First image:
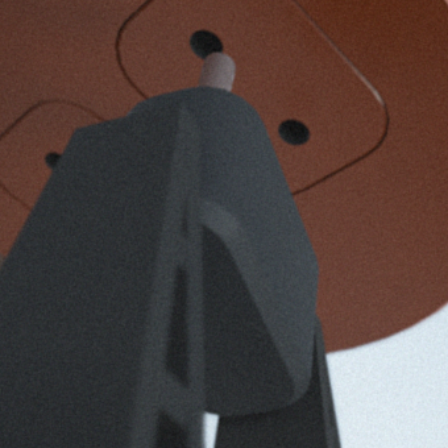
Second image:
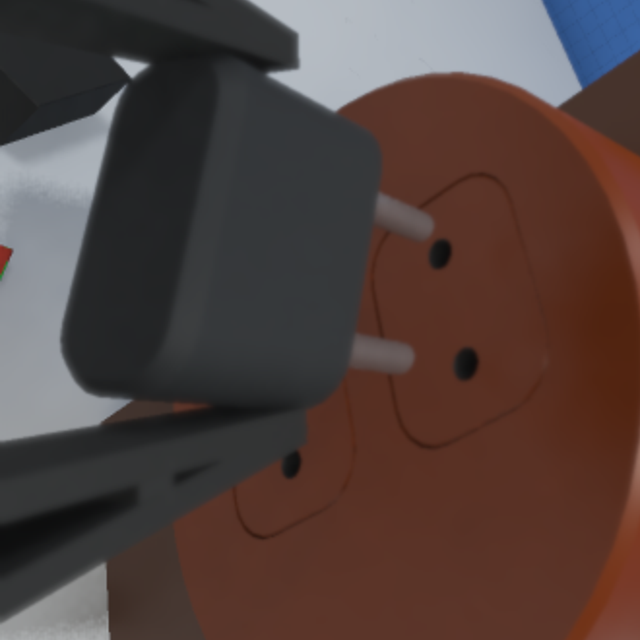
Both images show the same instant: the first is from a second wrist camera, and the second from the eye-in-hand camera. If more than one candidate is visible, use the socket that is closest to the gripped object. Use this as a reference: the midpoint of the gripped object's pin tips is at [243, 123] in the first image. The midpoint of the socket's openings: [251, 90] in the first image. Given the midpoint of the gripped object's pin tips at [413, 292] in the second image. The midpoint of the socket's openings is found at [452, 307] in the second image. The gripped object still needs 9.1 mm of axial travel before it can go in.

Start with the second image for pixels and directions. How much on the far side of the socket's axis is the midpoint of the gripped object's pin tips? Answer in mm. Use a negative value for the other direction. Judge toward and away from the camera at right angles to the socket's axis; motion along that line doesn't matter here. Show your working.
The second image: tip at [413, 292], socket at [452, 307]
The first image: tip at [243, 123], socket at [251, 90]
Let g be the gap along the axis, d the offset away from the second image's camera, and s the offset downward in the second image
s ≈ -1.0 mm
In the second image it looks 5.7 mm out along the axis: 0.72 g + 0.69 d = 5.7
In the first image it looks 0.7 mm across the axis (right is positive): -0.87 d + 0.49 s = 0.7
Solving: g = 9.2 mm, d = -1.4 mm
Answer: -1.4
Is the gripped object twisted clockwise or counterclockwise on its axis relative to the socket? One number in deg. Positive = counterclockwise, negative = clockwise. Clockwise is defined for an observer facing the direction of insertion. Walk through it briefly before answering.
Across its tip, its midline runs from [401, 373] to [425, 214]
Matched to the socket, that would run from [431, 367] to [396, 223]
So it's rolled about 25° clockwise
Answer: -25
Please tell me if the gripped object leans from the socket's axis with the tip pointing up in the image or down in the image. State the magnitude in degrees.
down, 3°
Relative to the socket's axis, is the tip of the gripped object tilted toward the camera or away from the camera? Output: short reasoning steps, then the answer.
Tip at [413, 292]
30 mm back along its center line: [228, 238]
If it were straight, that would be at [198, 248]
The difference has a component of 23.2 px toward the camera
At about 5.18 px/mm, that's 23.2 / 5.18 = 4.5 mm
Its back end leans asin(4.5 / 30) = 9° that way, so its tip points away from the camera
Answer: away
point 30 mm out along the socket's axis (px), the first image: [194, 230]
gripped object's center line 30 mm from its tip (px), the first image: [214, 268]
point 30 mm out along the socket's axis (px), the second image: [267, 270]
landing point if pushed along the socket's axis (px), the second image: [460, 302]
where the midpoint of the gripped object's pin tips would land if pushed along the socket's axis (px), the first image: [259, 85]
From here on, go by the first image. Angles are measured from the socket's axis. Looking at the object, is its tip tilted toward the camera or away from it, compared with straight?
away
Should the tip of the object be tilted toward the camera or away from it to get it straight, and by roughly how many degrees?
Toward the camera, 7°
